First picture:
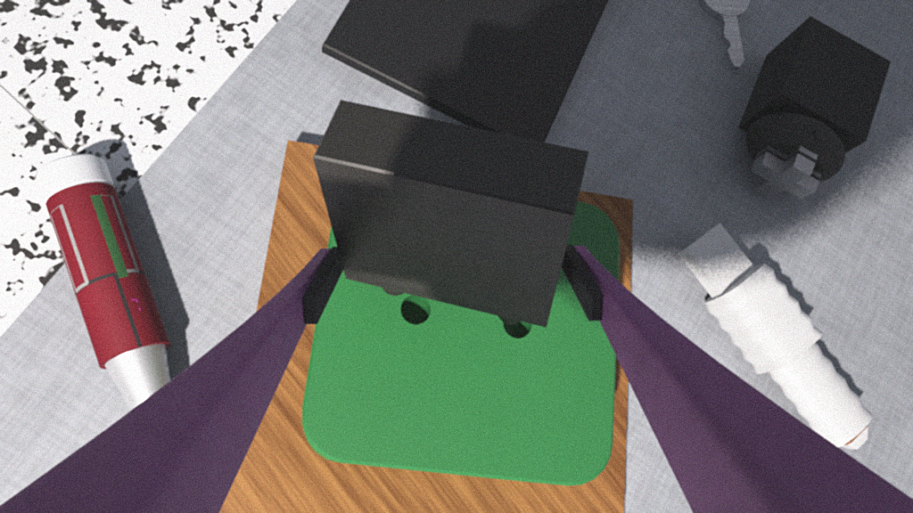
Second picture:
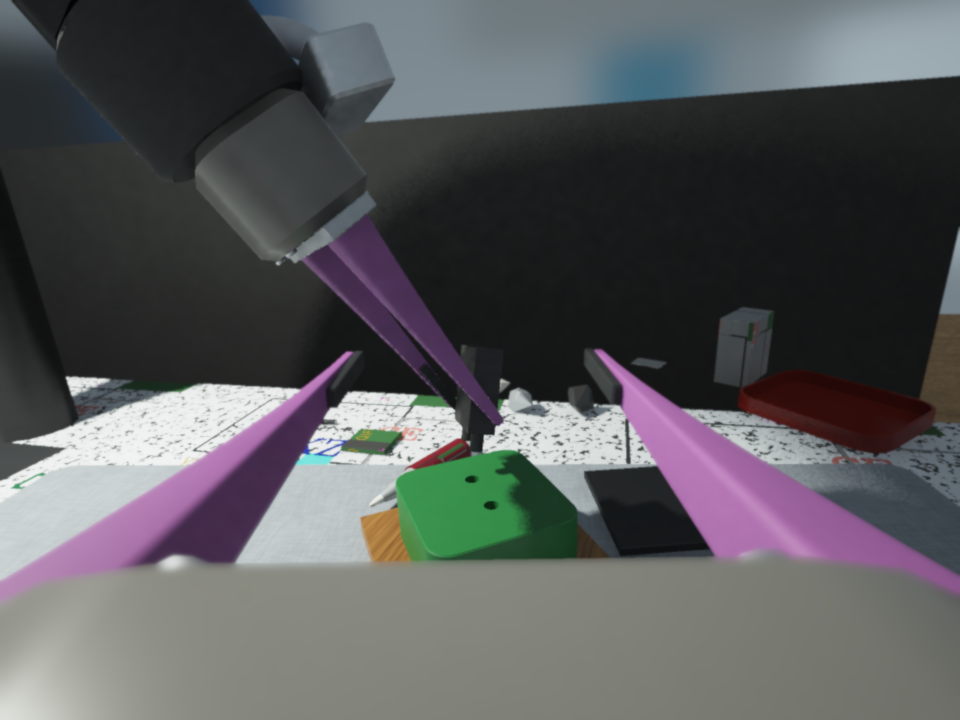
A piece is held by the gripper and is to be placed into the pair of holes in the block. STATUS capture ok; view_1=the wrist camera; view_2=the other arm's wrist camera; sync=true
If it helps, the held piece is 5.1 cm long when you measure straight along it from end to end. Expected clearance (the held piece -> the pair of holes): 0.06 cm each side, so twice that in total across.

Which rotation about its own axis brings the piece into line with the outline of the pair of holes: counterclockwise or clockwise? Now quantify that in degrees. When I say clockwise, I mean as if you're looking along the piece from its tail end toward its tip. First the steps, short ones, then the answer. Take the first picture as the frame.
Across its tip, its midline runs from (382, 280) to (525, 315)
Matched to the pair of holes, that would run from (379, 293) to (526, 302)
So it's rolled about 11° clockwise
Final answer: Counterclockwise, 11 deg
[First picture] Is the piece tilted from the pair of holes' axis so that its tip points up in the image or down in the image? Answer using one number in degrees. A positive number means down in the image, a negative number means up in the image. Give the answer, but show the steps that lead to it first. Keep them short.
Tip at (452, 297)
50 mm back along its center line: (451, 156)
If it were straight, that would be at (511, 230)
The difference has a component of 75.1 px up in the image
At about 5.79 px/mm, that's 75.1 / 5.79 = 13.0 mm
Its tail end leans asin(13.0 / 50) = 15° that way, so its tip points down in the image
Final answer: 15
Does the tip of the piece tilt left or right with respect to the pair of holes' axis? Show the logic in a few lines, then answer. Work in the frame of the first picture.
Tip at (452, 297)
50 mm back along its center line: (451, 156)
If it were straight, that would be at (511, 230)
The difference has a component of 56.1 px left
At about 6.04 px/mm, that's 56.1 / 6.04 = 9.3 mm
Its tail end leans asin(9.3 / 50) = 11° that way, so its tip points right
Final answer: Right
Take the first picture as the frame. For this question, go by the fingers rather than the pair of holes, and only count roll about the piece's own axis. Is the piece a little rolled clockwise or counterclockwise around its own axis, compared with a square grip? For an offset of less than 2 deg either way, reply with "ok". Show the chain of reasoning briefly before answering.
Across its tip, its midline runs from (382, 280) to (525, 315)
Square in the fingers, that would run from (378, 298) to (526, 297)
So it's rolled about 16° clockwise
Final answer: Clockwise
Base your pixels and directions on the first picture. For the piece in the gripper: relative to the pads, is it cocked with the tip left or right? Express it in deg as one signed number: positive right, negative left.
0
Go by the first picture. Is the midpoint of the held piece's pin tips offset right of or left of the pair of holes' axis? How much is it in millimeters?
Left, 8.1 mm
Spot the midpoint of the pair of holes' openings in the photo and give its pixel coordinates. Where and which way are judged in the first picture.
(467, 316)
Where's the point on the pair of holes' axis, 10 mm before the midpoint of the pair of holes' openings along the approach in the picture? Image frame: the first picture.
(475, 308)
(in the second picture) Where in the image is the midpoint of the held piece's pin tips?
(471, 445)
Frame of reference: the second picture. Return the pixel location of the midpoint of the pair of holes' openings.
(481, 491)
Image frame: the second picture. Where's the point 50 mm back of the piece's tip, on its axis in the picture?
(481, 348)
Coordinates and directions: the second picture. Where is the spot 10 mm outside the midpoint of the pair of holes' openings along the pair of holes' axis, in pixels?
(480, 474)
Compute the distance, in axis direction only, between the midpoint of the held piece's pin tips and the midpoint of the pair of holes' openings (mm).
23.0 mm
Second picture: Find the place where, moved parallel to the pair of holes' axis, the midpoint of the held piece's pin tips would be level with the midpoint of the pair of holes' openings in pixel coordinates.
(473, 484)
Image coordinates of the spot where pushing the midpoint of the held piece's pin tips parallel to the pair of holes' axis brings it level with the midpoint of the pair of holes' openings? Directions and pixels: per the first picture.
(436, 317)
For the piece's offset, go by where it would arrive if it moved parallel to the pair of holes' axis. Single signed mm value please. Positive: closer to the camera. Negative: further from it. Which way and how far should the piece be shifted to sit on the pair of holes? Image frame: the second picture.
7.1
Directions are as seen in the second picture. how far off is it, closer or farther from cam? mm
farther, 7.1 mm
